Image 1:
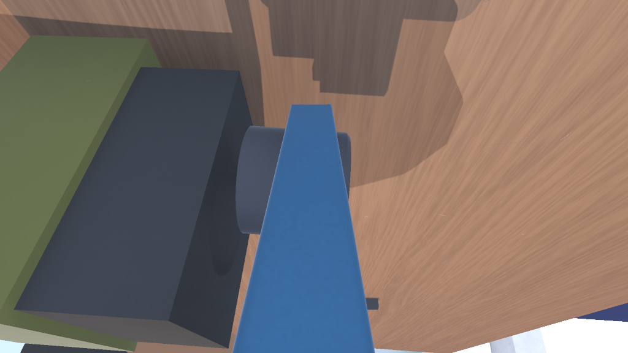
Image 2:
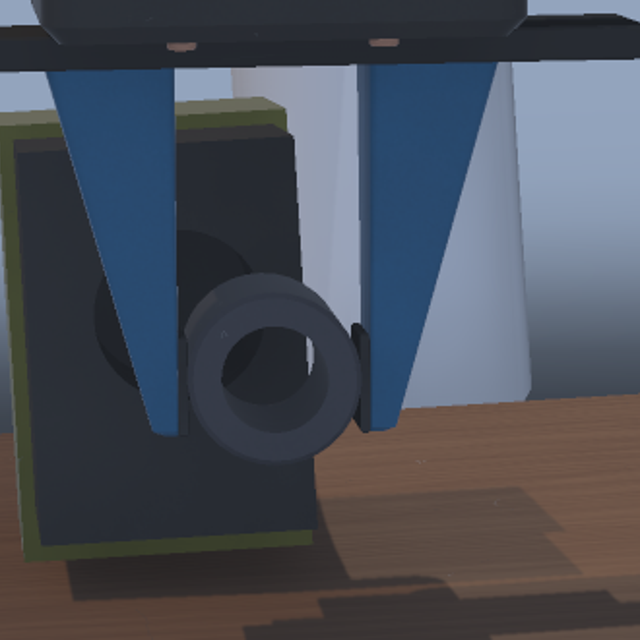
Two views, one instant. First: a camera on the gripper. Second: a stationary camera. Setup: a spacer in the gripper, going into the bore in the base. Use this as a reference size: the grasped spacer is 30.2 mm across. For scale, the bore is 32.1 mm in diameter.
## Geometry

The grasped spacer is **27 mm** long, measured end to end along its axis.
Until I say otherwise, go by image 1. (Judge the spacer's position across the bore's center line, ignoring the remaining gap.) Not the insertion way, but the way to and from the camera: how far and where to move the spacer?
9.4 mm farther from the camera
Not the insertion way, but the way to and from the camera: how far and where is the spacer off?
9.4 mm too close to the camera
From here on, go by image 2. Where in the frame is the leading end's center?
(262,354)
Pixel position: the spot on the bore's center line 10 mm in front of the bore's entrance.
(184,322)
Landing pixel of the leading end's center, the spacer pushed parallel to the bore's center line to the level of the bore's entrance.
(257,348)
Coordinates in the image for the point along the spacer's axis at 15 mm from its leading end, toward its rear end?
(269,368)
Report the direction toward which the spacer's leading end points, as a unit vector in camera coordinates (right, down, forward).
[0.04, 0.00, 1.00]
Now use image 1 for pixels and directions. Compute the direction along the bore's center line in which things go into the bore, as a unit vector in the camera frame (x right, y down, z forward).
[-1.00, -0.05, 0.05]
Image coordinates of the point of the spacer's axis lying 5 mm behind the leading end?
(266,180)
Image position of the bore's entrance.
(228,222)
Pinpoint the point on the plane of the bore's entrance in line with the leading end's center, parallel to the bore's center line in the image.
(222,178)
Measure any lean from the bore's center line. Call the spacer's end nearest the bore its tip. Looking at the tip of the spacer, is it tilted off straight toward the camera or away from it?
Toward
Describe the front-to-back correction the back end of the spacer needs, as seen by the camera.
Leaning toward the camera
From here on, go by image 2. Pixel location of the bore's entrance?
(179,315)
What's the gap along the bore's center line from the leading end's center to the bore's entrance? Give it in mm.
7.7 mm
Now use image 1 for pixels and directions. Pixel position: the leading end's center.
(249,179)
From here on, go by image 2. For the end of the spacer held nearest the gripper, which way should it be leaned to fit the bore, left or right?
right
